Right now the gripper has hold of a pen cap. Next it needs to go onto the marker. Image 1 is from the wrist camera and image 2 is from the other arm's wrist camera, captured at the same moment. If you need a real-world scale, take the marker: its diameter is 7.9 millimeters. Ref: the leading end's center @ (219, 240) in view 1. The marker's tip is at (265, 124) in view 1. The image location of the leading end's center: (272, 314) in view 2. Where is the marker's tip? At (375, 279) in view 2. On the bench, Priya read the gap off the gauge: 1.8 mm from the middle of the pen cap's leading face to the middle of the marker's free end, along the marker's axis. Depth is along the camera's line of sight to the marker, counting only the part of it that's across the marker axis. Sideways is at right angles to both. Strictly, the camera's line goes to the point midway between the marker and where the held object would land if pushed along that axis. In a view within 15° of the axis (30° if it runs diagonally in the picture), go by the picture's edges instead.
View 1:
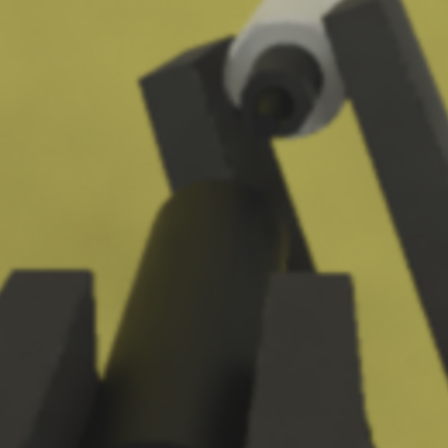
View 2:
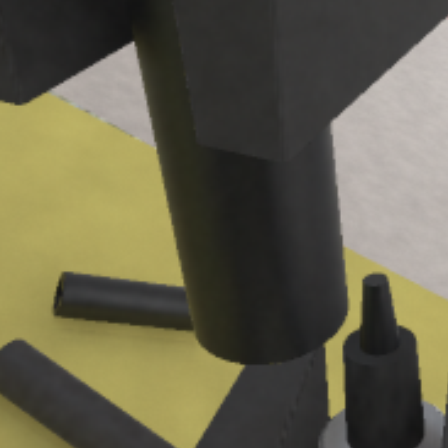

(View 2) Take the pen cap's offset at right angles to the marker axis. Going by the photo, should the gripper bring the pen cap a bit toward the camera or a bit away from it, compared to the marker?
A bit away from the camera, 6.9 mm.
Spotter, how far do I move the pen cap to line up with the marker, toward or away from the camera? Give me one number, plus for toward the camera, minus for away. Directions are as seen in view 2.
-6.9 mm
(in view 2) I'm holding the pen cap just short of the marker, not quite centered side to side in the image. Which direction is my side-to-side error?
Leftward.
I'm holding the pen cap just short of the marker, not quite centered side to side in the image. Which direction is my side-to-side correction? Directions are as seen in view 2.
Rightward.
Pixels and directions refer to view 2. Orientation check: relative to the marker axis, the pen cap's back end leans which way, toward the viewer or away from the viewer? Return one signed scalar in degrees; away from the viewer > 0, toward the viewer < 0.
-7
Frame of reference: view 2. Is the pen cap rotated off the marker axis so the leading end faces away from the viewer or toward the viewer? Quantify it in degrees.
Away, 7°
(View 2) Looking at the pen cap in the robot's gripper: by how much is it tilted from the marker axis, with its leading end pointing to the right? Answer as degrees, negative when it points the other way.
1
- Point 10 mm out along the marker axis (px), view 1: (250, 156)
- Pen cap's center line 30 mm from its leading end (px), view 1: (177, 432)
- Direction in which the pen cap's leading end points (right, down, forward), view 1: [0.01, -0.28, 0.96]
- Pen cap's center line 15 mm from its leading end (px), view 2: (249, 164)
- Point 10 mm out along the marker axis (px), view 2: (369, 183)
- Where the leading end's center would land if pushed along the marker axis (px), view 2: (274, 332)
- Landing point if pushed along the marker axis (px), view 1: (222, 233)
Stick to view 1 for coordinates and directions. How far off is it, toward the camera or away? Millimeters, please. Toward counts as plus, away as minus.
-11.5 mm
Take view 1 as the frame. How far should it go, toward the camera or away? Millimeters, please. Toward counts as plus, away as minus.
+11.5 mm
